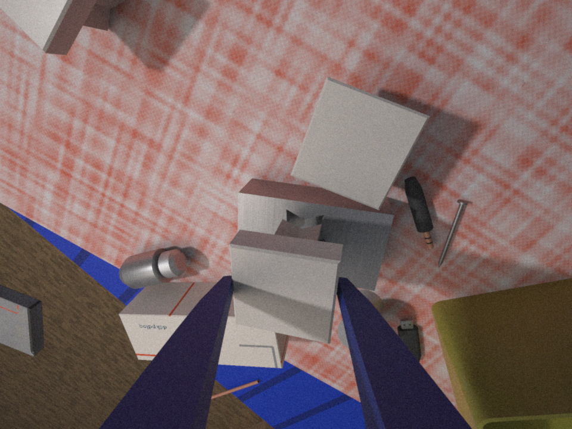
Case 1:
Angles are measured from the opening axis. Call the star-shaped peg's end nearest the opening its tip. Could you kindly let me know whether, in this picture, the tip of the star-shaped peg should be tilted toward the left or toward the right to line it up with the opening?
The tip should be tilted toward the left.
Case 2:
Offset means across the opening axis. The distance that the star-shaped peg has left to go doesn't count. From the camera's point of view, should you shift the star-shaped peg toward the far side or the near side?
The near side
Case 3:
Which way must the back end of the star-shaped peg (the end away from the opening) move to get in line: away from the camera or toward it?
Toward it
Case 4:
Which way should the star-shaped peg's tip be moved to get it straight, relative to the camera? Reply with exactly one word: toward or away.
away
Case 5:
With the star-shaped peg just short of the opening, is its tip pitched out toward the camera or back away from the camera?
Out toward the camera
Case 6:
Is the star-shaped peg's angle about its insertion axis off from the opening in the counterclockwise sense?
Yes.
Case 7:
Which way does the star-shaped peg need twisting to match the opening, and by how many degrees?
Clockwise, 3°
